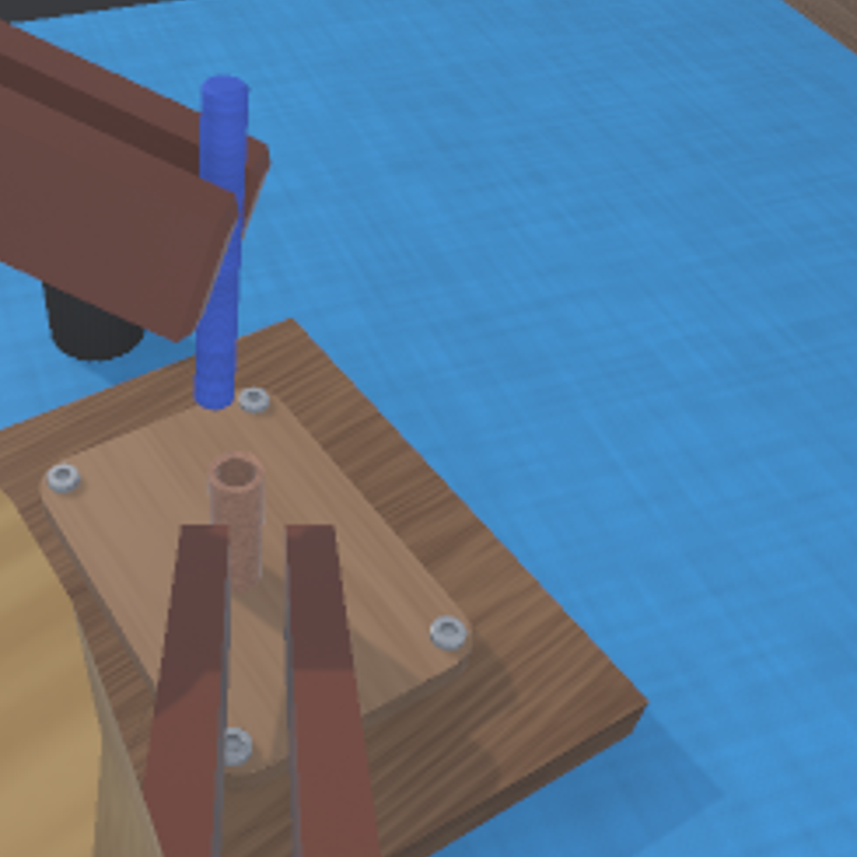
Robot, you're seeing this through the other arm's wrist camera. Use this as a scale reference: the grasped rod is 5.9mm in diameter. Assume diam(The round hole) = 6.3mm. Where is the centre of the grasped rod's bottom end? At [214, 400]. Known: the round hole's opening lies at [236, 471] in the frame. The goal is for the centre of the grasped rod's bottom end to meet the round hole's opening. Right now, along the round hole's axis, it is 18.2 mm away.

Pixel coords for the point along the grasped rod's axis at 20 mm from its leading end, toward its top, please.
[218, 284]

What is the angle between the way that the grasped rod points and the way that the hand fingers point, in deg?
74

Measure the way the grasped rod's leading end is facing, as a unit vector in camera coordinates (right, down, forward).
[-0.05, 0.75, 0.66]

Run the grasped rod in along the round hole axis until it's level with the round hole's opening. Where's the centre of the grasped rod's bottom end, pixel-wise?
[216, 480]

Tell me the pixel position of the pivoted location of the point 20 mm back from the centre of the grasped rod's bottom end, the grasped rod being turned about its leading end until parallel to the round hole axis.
[211, 296]

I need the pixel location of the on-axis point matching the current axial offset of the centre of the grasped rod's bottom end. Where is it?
[236, 391]

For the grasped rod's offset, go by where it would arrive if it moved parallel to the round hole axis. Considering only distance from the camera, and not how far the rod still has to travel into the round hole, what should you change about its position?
Move it farther from the camera

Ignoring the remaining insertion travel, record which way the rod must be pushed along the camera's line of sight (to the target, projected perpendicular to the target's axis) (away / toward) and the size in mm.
Away, 1.9 mm

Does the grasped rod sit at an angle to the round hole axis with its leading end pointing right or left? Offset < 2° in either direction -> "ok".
Left

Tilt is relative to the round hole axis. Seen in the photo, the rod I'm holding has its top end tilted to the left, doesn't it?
No

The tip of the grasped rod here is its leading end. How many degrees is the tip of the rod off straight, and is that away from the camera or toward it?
8°, toward the camera

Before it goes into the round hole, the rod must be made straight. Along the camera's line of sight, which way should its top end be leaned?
Toward the camera
